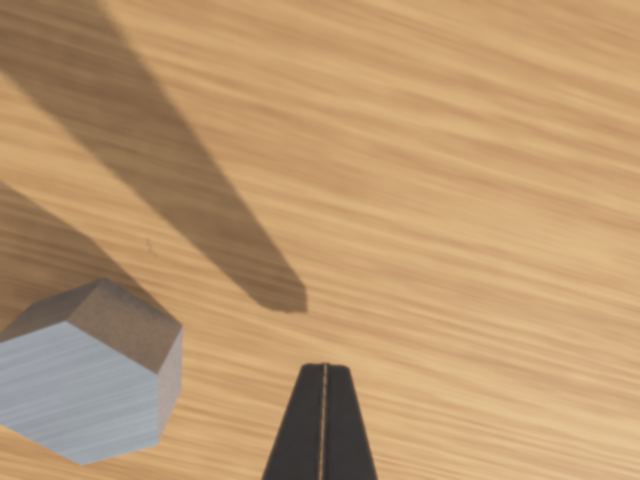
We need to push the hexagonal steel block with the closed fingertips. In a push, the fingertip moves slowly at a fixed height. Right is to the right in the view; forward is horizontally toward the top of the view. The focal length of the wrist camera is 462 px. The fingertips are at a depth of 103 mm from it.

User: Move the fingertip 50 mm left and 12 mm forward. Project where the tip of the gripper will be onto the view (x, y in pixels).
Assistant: (94, 322)

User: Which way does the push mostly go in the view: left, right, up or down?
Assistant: left

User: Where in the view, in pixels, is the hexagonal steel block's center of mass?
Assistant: (93, 372)

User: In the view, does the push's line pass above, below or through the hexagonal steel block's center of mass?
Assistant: Above it

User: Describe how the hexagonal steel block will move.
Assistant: It slides, and turns counterclockwise by about 40° (seen from above).

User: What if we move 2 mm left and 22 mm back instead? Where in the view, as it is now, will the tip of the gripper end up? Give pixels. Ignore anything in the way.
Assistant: (317, 442)
